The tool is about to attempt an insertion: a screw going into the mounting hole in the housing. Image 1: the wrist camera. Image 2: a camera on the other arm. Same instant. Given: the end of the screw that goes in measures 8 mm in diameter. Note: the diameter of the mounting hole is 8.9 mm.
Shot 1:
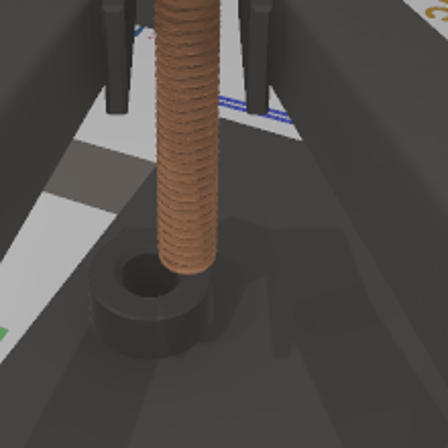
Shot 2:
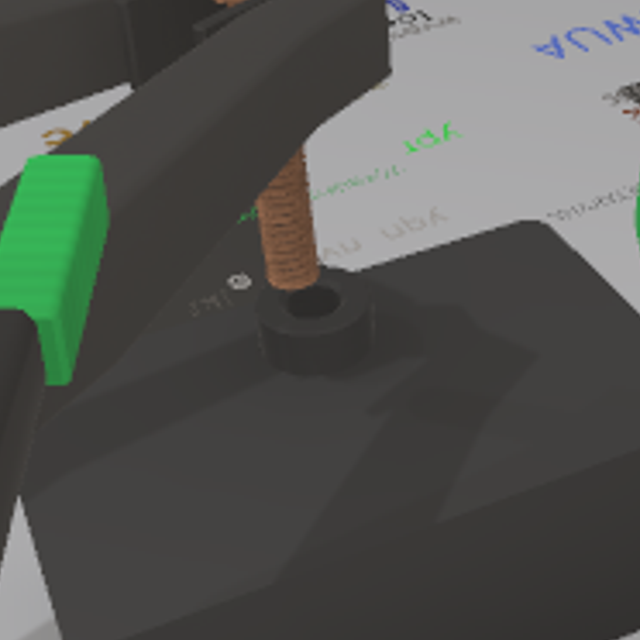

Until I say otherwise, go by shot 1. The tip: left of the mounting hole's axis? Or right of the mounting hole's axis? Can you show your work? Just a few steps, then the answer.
Tip at (187, 254), mounting hole at (150, 270)
Gap along the axis ≈ 11.2 mm
Pushed straight in, it lands at (187, 312)
Its miss has a component of 36.0 px right
Scale that way ≈ 6.94 px/mm
Offset = 36.0 / 6.94 = 5.2 mm
Answer: Right
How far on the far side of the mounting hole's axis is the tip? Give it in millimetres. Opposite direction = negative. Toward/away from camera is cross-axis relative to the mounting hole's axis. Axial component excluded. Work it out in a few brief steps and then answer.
Shot 1: tip at (187, 254), mounting hole at (150, 270)
Shot 2: tip at (293, 275), mounting hole at (312, 297)
Let g be the gap along the axis, d the offset away from shot 1's camera, and s the offset to the right in shot 1
s ≈ 5.2 mm
In shot 1 it looks 1.8 mm out along the axis: 0.7 g + 0.71 d - 0.02 s = 1.8
In shot 2 it looks -2.4 mm across the axis (right is positive): 0.72 d + 0.69 s = -2.4
Solving: g = 11.2 mm, d = -8.3 mm
Answer: -8.3
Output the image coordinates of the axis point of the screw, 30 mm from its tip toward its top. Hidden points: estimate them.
(187, 71)
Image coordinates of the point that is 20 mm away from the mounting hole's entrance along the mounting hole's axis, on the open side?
(148, 164)
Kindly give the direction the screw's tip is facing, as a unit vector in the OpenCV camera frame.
[0.00, 0.86, 0.51]
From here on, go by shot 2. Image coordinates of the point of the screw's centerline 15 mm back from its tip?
(282, 189)
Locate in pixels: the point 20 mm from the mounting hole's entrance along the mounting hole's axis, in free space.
(298, 190)
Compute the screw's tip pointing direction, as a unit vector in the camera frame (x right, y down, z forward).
[0.08, 0.84, 0.54]
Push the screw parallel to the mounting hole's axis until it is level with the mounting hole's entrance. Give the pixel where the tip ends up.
(301, 335)
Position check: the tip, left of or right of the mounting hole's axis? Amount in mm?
Left, 2.4 mm
